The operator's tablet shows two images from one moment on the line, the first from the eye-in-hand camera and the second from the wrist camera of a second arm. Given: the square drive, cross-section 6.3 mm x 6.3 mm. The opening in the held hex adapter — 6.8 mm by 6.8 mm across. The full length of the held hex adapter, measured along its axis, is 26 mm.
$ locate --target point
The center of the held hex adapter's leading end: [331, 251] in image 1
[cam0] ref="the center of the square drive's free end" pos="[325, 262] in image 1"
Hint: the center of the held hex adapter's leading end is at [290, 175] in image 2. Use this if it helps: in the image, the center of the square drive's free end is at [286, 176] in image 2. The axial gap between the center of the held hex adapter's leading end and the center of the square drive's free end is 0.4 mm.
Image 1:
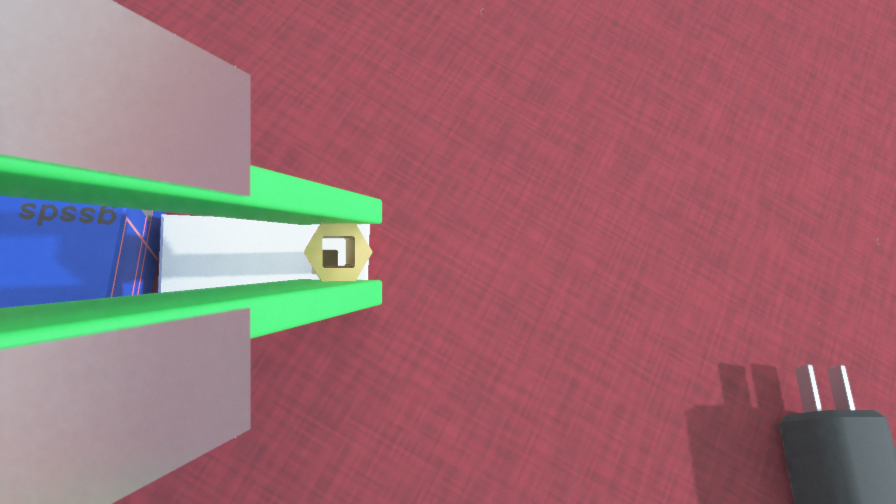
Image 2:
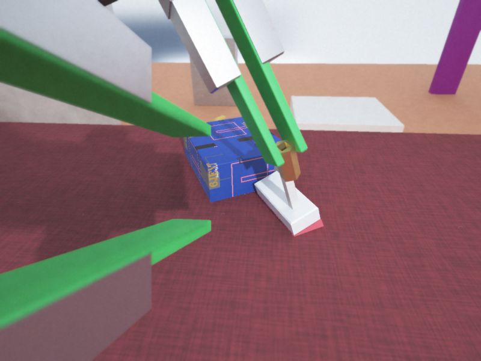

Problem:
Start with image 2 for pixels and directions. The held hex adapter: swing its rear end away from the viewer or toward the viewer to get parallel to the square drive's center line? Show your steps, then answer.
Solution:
Leading end at [290, 175]
20 mm back along its center line: [285, 153]
If it were straight, that would be at [284, 152]
The difference has a component of 0.9 px toward the viewer
At about 0.91 px/mm, that's 0.9 / 0.91 = 1.0 mm
Its rear end leans asin(1.0 / 20) = 3° that way, so its leading end points away from the viewer
Answer: Away

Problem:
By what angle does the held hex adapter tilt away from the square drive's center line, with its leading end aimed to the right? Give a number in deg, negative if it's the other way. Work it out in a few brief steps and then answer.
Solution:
Leading end at [290, 175]
20 mm back along its center line: [285, 153]
If it were straight, that would be at [284, 152]
The difference has a component of 0.1 px to the right
At about 1.57 px/mm, that's 0.1 / 1.57 = 0.1 mm
Its rear end leans asin(0.1 / 20) = 0° that way
Answer: 0

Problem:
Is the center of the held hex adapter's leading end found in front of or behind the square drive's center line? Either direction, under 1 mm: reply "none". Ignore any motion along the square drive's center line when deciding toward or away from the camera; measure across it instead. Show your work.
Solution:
Leading end at [290, 175], square drive at [286, 176]
Gap along the axis ≈ 0.4 mm
Pushed straight on, it lands at [290, 175]
Its miss has a component of 0.4 px toward the viewer
Scale that way ≈ 0.94 px/mm
Offset = 0.4 / 0.94 = 0.4 mm
Answer: none

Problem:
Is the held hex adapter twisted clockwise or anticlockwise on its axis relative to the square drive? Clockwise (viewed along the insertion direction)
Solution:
Anticlockwise
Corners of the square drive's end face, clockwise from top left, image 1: [312, 248], [338, 249], [337, 275], [311, 274]
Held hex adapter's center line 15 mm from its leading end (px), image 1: [335, 251]
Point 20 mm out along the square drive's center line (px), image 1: [325, 262]
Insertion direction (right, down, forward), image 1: [-0.20, 0.02, 0.98]
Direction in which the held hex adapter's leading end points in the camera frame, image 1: [-0.24, 0.00, 0.97]
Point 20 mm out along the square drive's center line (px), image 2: [280, 153]
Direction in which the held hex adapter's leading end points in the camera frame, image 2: [0.29, 0.70, 0.65]
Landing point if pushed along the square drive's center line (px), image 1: [331, 252]

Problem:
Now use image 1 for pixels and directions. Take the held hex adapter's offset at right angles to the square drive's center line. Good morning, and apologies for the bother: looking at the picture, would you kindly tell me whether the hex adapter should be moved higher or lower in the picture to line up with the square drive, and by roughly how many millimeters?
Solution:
Lower, by 2.5 mm
